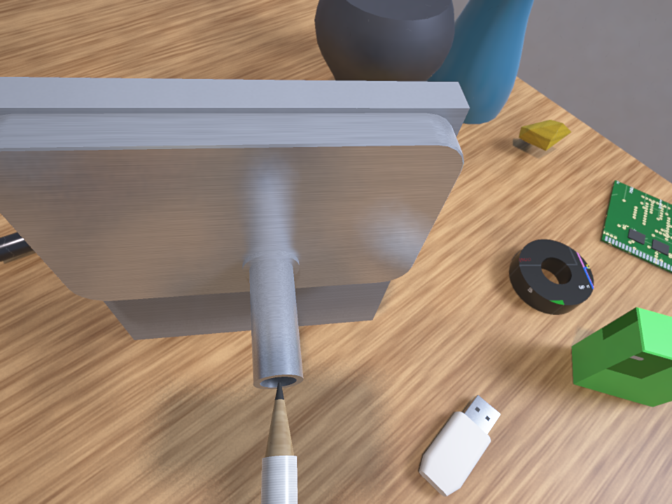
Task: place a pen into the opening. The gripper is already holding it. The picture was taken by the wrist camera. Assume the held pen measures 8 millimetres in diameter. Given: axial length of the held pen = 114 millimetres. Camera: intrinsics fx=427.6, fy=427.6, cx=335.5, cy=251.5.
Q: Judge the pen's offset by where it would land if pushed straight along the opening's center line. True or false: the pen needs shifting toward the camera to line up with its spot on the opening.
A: False
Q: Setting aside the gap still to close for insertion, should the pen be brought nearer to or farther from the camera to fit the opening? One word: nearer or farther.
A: farther
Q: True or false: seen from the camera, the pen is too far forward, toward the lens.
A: True
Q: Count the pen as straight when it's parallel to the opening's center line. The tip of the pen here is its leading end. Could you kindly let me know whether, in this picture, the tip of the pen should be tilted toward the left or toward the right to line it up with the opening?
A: The tip should be tilted toward the left.
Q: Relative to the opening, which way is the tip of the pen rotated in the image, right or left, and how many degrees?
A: Right, 3.8 degrees
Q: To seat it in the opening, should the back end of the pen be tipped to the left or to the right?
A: right
